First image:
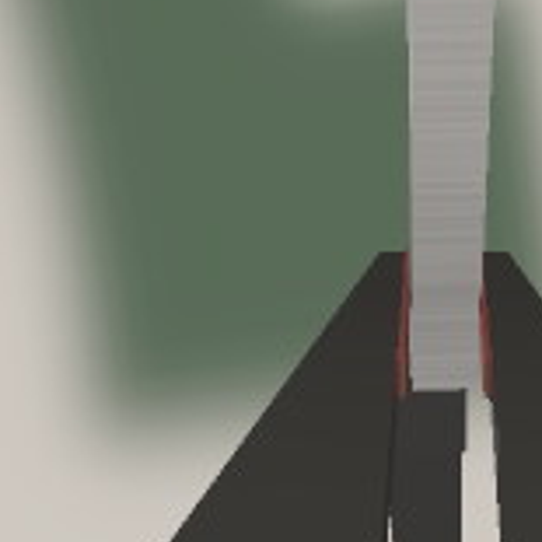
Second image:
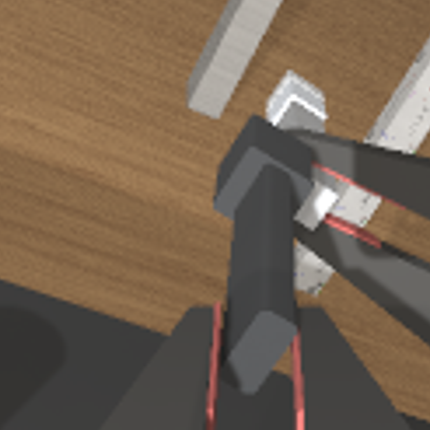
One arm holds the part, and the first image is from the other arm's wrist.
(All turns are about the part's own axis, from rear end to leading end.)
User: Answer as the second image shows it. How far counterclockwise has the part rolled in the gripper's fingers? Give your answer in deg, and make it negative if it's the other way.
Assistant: -32
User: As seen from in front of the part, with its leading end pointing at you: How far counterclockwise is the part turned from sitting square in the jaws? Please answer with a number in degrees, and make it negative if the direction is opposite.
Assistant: +32
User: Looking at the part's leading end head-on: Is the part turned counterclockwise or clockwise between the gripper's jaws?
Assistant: Counterclockwise
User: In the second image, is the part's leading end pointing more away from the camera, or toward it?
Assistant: Away
